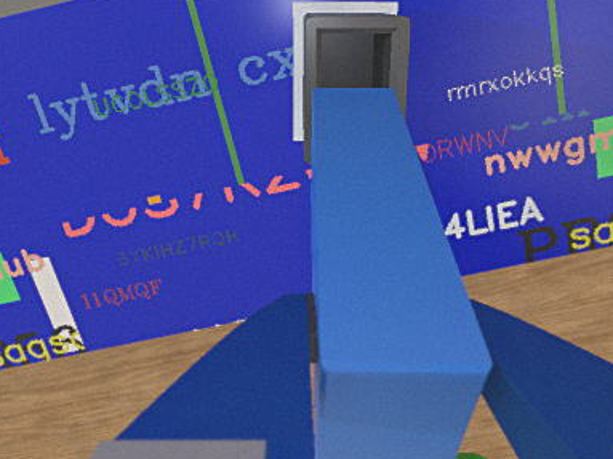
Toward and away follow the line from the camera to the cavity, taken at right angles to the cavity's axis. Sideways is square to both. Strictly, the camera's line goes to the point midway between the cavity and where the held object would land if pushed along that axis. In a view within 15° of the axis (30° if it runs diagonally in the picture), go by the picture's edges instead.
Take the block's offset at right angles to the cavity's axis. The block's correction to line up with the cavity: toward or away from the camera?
Toward
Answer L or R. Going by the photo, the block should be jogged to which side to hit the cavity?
R
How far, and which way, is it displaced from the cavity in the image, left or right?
9.2 mm left
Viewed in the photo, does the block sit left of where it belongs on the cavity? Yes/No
Yes
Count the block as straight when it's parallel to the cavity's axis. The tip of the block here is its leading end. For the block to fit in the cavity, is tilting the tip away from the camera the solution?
Yes
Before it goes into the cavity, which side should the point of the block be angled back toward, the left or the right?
It should be angled back toward the left.
